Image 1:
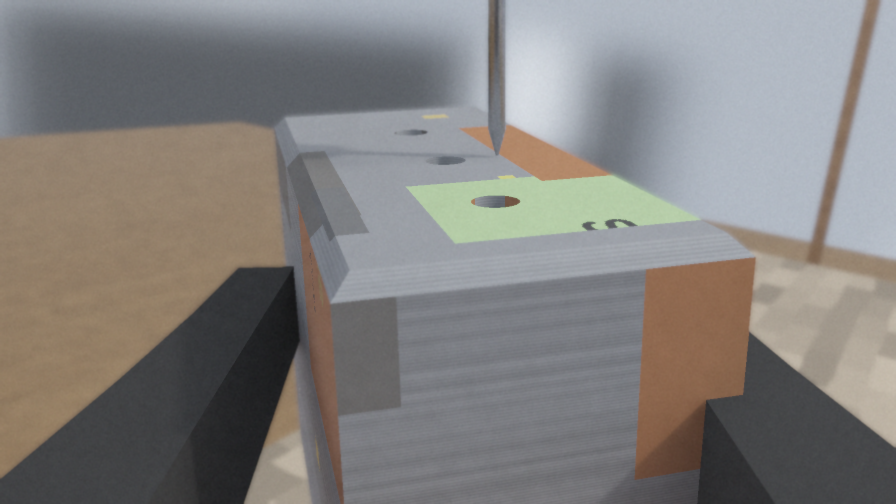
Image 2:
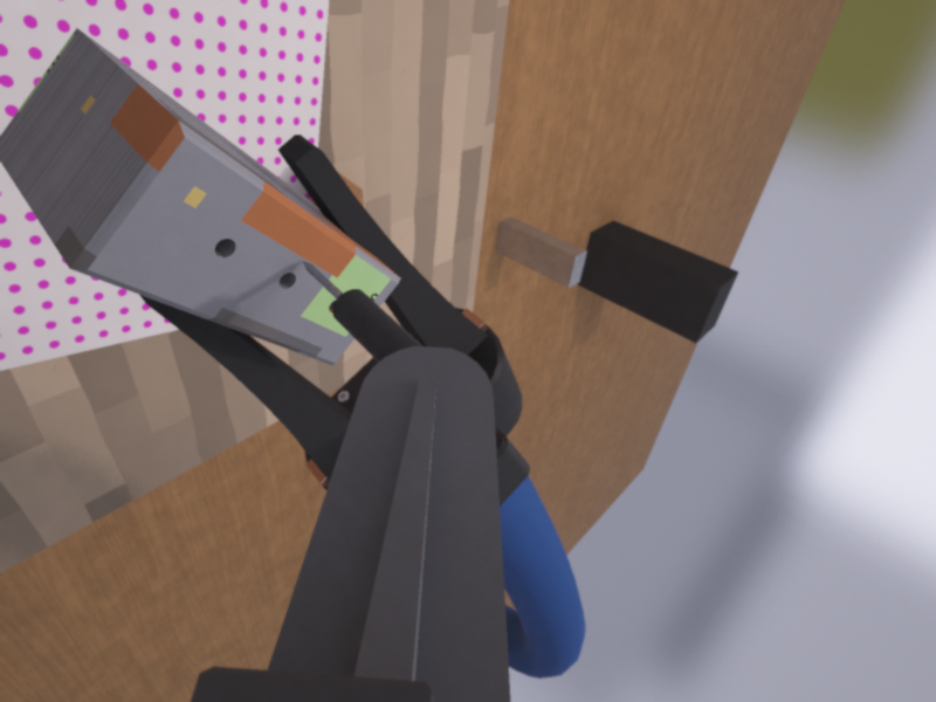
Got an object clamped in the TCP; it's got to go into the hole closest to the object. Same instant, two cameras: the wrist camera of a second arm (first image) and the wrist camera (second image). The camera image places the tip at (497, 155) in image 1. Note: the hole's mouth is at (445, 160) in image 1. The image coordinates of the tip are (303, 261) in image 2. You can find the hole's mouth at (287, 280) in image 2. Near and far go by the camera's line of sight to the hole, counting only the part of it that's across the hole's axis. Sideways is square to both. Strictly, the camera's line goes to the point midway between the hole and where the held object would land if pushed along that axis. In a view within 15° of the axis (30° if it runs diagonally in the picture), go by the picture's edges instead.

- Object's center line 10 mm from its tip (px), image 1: (496, 60)
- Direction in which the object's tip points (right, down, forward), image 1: [0.02, 0.95, 0.31]
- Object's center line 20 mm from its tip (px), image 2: (353, 309)
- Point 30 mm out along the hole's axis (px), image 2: (364, 358)
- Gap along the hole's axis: 0.2 mm
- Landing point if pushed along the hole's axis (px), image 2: (302, 260)
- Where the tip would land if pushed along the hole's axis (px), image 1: (497, 156)

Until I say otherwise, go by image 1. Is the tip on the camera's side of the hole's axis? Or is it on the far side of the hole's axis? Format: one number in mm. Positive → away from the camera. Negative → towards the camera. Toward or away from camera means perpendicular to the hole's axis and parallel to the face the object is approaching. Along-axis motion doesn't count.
+1.5

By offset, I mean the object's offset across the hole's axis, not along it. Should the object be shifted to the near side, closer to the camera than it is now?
Yes

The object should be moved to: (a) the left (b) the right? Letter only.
a

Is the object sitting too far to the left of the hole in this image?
No
